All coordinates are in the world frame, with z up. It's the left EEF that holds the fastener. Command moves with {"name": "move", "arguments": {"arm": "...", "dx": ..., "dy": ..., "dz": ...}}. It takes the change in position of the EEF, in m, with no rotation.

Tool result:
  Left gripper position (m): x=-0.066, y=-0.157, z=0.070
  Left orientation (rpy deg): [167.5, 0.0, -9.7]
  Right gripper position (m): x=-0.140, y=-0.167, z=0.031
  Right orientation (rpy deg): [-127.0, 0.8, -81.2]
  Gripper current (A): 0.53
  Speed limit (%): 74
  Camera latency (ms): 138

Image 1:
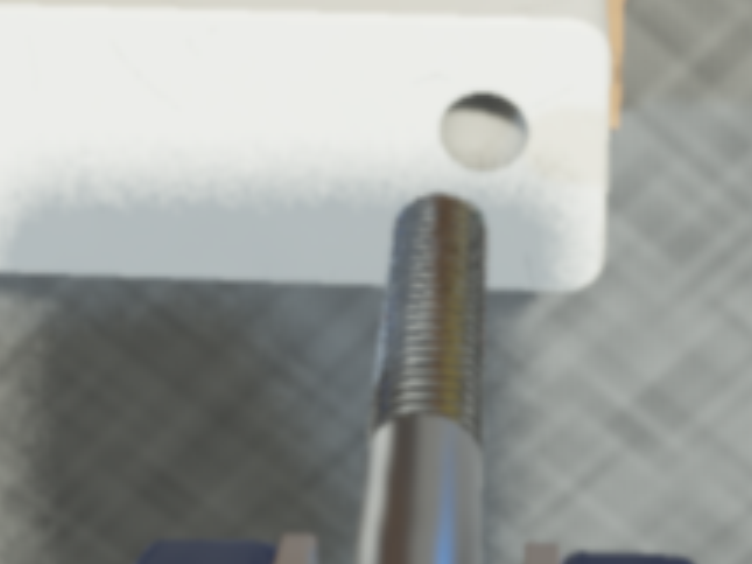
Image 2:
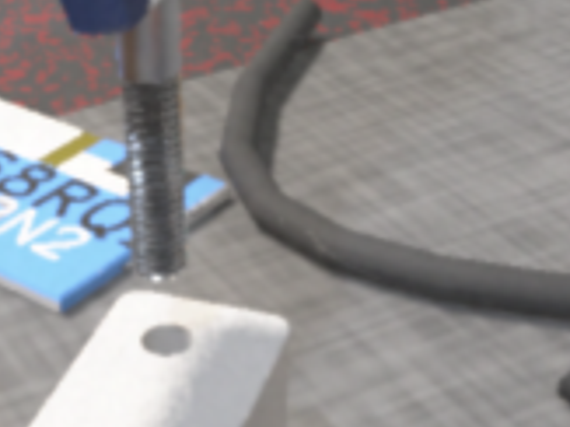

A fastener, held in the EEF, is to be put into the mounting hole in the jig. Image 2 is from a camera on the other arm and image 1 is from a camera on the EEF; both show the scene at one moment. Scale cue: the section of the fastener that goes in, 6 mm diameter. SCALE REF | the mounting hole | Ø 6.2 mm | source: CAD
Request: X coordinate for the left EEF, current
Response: -0.066 m

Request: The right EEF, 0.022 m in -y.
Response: {"name": "move", "arguments": {"arm": "right", "dx": 0.000, "dy": -0.022, "dz": 0.000}}

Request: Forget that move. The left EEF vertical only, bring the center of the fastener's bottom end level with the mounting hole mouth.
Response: {"name": "move", "arguments": {"arm": "left", "dx": 0.000, "dy": 0.000, "dz": -0.011}}
